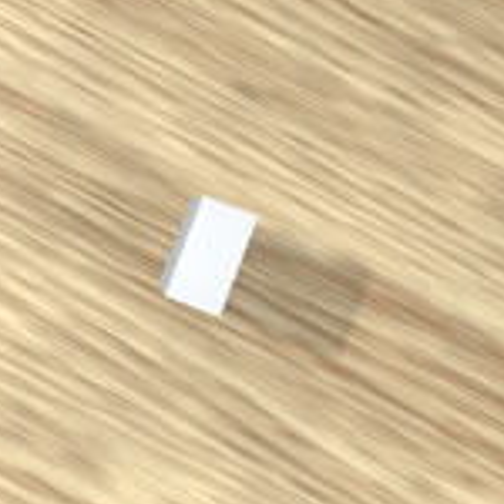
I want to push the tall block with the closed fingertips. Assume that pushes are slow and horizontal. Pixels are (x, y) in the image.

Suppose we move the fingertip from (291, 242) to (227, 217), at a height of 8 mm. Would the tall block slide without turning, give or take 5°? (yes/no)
no
